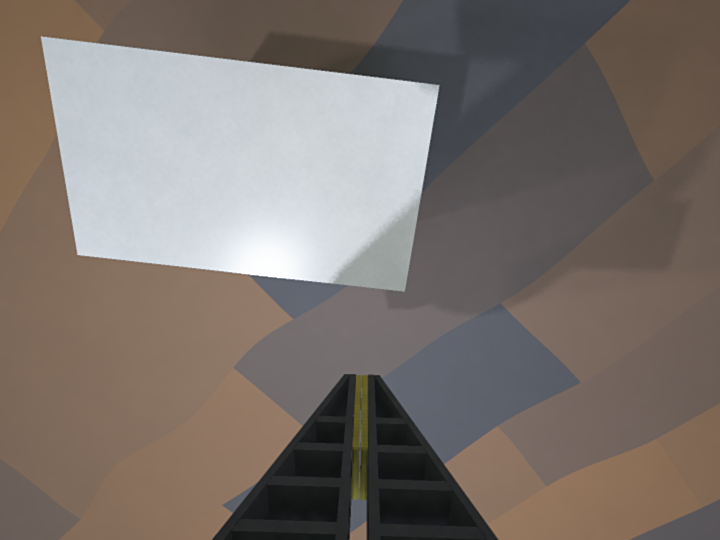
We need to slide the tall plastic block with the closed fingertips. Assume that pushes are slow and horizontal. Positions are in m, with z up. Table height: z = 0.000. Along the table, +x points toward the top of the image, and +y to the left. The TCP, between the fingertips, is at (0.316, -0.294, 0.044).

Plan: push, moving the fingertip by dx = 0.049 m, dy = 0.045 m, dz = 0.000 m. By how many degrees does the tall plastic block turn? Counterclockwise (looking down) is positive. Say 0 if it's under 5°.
-22
